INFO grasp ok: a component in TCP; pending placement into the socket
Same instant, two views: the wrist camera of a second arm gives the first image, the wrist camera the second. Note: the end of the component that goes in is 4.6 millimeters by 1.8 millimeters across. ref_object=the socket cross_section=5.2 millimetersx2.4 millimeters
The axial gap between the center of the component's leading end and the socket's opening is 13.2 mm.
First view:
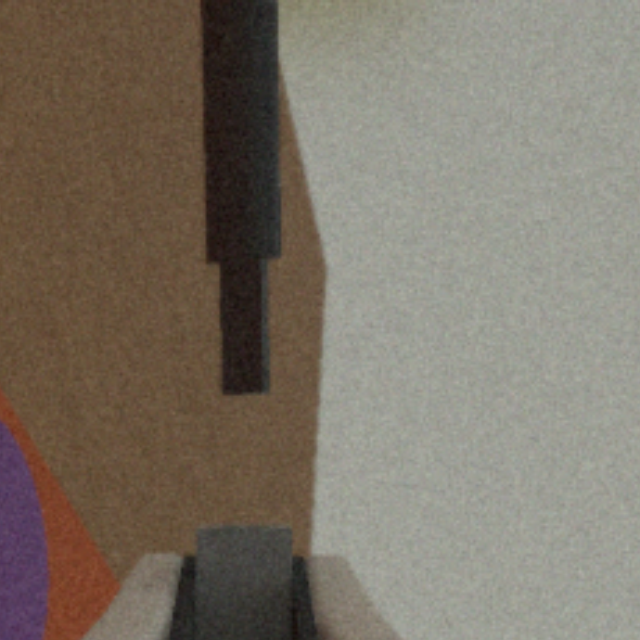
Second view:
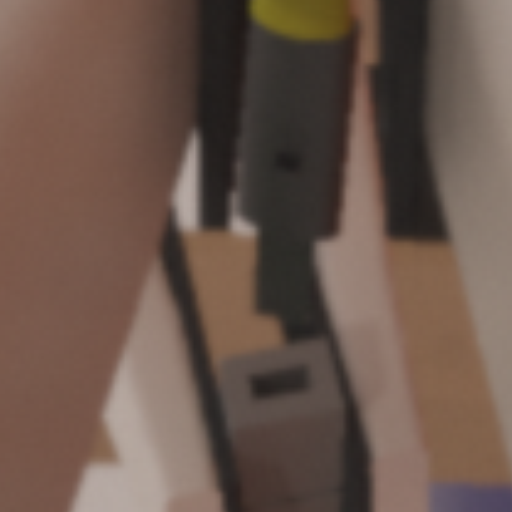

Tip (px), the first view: (246,394)
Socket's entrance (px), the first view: (244,526)
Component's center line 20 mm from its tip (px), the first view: (242,189)
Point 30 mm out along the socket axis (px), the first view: (246,219)
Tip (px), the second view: (282,310)
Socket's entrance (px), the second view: (280,382)
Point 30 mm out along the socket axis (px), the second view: (280,179)
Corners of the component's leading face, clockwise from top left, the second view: (257,295), (312,306), (307,326), (252,314)
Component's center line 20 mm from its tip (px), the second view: (291,172)
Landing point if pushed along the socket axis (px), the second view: (282,394)
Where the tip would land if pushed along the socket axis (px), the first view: (244,525)

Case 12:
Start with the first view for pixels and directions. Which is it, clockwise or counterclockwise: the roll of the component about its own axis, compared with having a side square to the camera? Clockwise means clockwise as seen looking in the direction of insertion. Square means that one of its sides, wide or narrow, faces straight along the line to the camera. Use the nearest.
Clockwise

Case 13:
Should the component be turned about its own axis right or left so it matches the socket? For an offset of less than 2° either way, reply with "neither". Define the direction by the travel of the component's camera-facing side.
Right

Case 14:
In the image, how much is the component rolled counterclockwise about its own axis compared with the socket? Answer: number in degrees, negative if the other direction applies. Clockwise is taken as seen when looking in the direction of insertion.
-25

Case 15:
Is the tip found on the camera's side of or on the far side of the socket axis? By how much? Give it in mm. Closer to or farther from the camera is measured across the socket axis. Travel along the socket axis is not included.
Far side, 1.1 mm

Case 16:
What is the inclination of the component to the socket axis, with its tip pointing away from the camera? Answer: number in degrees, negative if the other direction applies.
-2

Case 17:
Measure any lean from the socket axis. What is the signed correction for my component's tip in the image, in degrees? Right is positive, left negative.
-2°
